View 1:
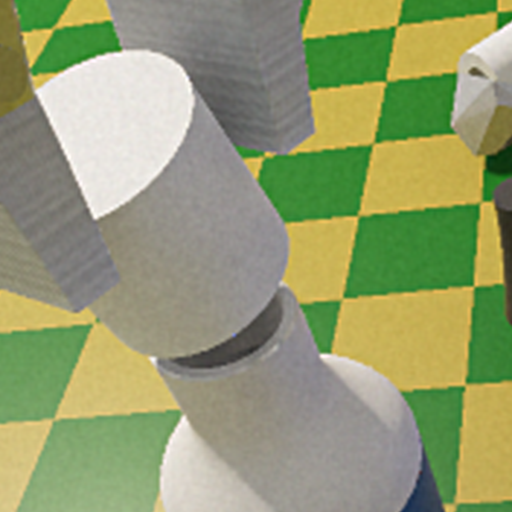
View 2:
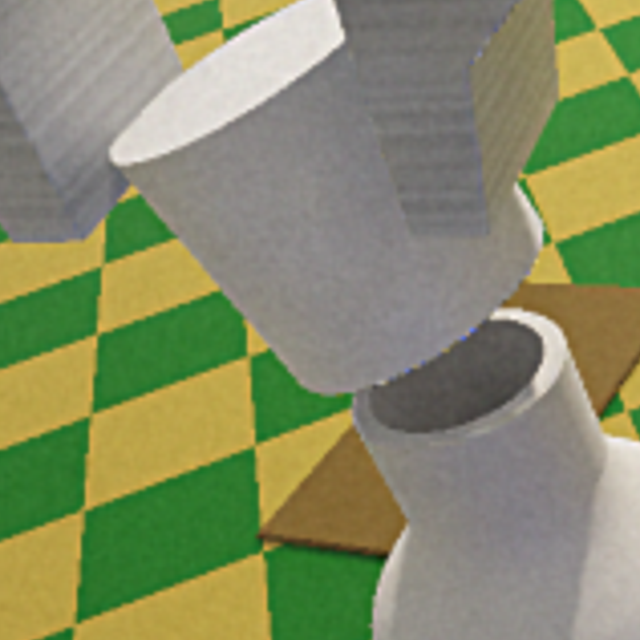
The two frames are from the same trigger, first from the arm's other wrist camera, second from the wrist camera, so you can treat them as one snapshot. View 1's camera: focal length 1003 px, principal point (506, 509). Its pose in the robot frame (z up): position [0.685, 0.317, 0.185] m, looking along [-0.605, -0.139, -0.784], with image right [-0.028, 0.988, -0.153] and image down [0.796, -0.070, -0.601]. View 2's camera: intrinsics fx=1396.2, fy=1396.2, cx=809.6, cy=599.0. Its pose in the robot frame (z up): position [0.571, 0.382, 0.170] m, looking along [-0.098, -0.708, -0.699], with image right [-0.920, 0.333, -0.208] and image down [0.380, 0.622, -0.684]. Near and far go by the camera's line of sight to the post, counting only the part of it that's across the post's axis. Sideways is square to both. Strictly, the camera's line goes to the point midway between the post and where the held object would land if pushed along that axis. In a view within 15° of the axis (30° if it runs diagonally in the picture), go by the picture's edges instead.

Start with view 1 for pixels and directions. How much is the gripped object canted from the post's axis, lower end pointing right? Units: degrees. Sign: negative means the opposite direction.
+10
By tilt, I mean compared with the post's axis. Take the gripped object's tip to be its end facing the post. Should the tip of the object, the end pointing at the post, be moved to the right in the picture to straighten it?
No
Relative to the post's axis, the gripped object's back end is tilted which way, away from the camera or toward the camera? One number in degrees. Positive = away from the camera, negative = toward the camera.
-7
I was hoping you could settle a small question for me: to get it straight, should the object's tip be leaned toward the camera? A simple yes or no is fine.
Yes
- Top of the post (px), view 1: (221, 322)
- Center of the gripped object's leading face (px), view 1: (198, 274)
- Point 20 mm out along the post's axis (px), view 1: (161, 202)
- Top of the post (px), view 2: (456, 373)
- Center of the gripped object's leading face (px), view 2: (420, 300)
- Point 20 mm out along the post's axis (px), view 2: (368, 190)
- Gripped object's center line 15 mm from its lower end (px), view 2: (319, 161)
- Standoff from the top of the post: 8.6 mm
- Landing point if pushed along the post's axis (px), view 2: (456, 373)
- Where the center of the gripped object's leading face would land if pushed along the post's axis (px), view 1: (222, 322)
